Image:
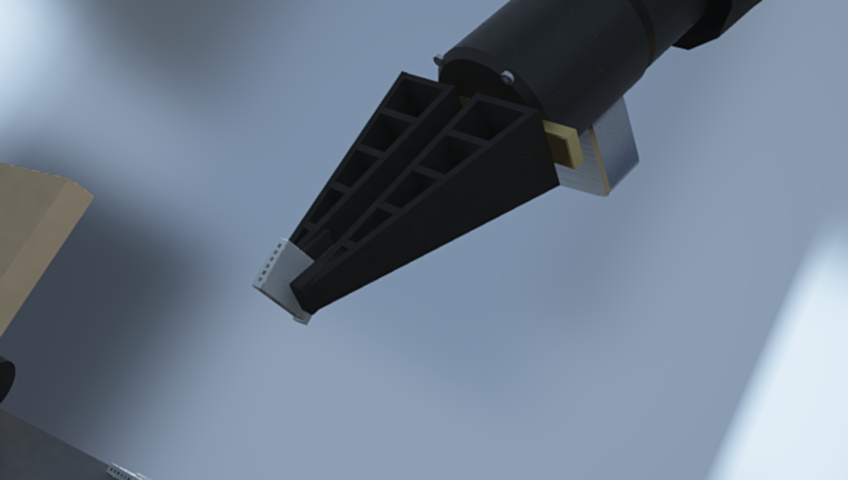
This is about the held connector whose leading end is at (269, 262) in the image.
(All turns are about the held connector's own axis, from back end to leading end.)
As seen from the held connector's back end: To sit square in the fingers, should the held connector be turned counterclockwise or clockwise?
counterclockwise
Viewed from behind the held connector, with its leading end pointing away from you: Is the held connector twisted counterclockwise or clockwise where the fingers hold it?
clockwise
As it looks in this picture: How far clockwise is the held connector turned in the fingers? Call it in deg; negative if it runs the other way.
-7
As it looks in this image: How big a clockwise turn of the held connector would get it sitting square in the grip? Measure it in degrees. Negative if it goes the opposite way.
7
